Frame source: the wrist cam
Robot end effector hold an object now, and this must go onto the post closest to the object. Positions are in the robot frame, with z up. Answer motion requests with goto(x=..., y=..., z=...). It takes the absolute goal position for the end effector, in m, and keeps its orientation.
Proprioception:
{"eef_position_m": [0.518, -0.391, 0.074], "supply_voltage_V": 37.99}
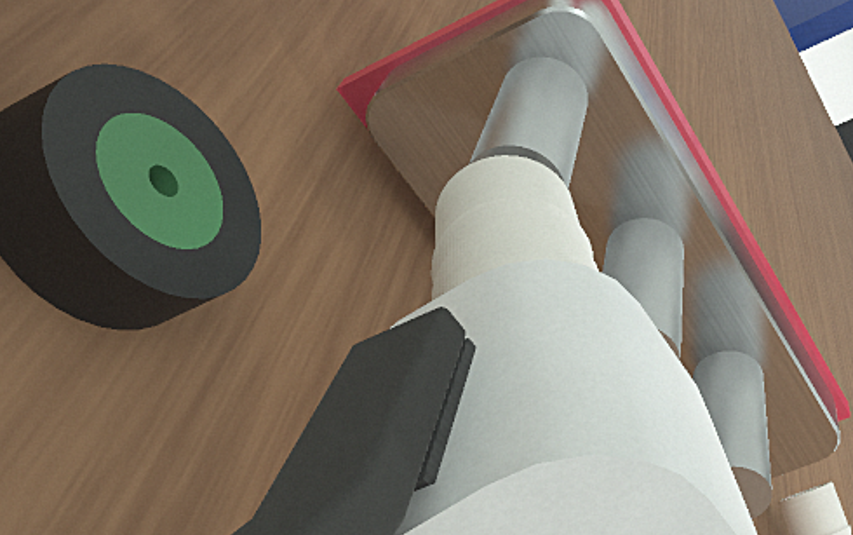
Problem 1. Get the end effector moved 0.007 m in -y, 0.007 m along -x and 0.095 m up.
goto(x=0.511, y=-0.398, z=0.169)
